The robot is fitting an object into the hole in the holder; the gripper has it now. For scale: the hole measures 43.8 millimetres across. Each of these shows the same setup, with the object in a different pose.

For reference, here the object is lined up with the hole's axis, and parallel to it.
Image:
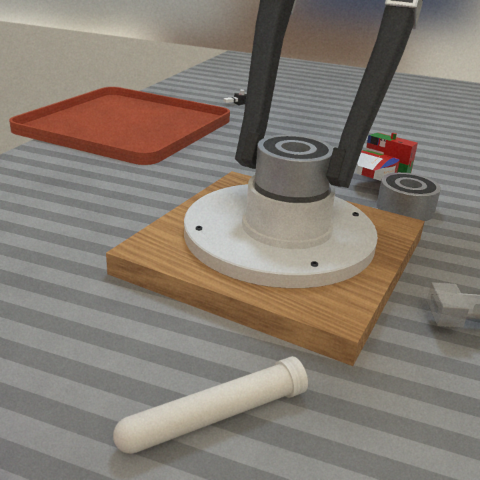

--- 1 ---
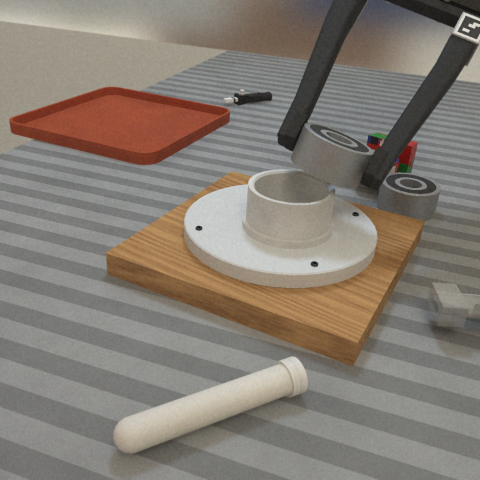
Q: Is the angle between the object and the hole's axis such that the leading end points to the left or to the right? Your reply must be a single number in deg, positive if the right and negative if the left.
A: -16
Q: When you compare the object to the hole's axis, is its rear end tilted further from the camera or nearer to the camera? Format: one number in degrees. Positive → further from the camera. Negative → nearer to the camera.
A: 6
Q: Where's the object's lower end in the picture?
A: (324, 170)

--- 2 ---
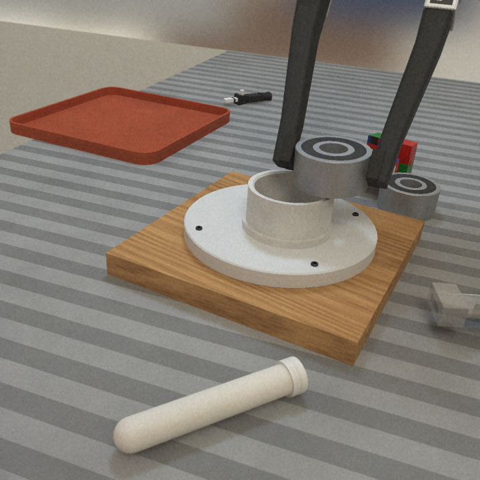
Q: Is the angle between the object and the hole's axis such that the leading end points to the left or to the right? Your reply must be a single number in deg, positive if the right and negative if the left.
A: 2
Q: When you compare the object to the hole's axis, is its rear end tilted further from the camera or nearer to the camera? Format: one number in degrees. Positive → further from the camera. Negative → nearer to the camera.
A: -1
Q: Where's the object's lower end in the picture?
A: (329, 182)

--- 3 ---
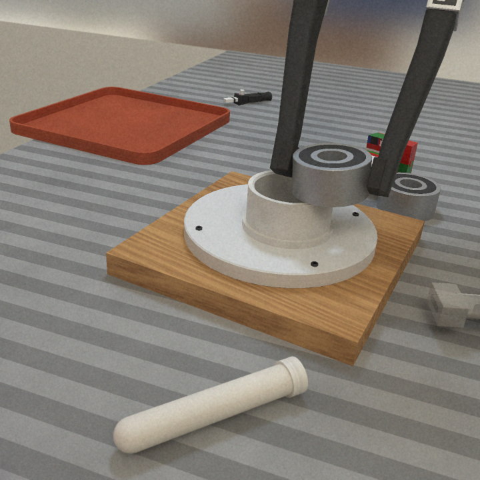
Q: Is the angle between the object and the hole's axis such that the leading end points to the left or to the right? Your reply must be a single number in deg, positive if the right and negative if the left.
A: 5
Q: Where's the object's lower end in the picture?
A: (330, 190)

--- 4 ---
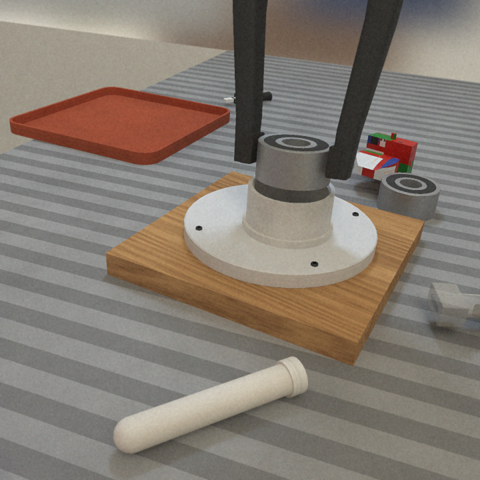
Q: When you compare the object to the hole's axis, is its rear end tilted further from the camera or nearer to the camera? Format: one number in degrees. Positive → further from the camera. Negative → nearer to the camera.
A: 5
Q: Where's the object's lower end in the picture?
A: (292, 178)

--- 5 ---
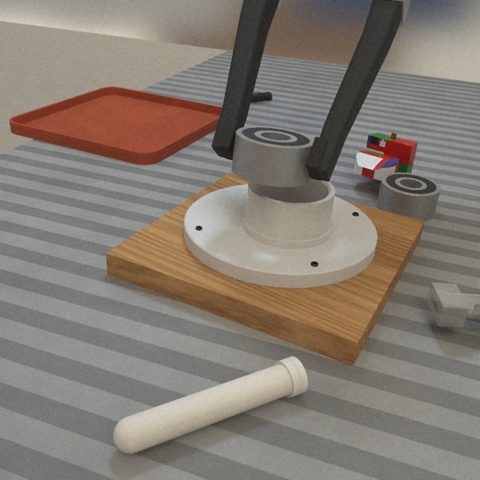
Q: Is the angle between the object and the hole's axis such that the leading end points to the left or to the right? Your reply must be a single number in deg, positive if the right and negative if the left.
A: -3
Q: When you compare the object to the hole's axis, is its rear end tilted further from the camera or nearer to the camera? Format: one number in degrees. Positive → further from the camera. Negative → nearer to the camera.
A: 5
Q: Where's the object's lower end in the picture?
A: (270, 173)

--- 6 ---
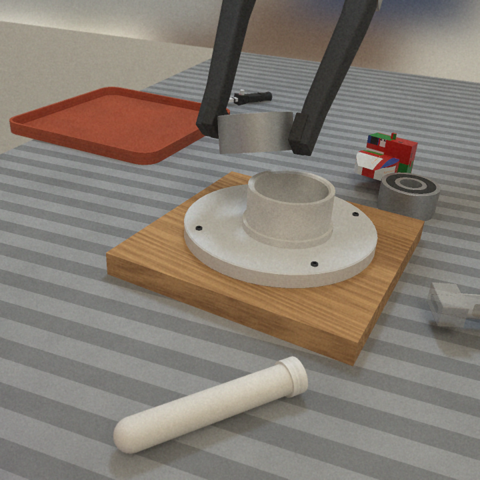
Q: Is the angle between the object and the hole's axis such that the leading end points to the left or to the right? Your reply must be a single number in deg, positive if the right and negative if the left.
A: 8
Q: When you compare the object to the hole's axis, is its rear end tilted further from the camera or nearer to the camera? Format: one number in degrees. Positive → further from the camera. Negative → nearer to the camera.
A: 19
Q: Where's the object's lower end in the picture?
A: (256, 151)

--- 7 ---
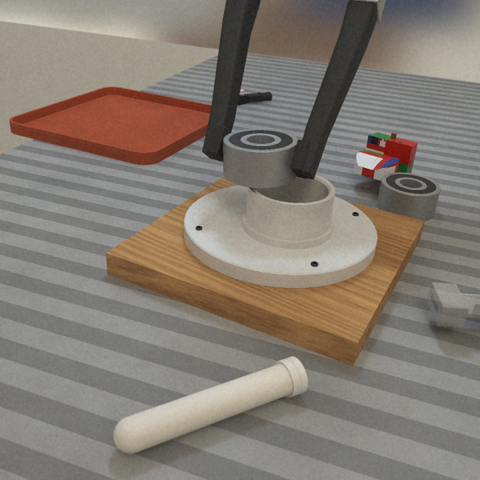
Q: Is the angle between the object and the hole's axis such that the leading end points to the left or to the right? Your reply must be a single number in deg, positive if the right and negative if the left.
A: 3
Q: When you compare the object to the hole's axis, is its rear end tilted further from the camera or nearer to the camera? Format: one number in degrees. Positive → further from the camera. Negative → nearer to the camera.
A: 1
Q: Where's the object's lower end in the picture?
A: (260, 174)
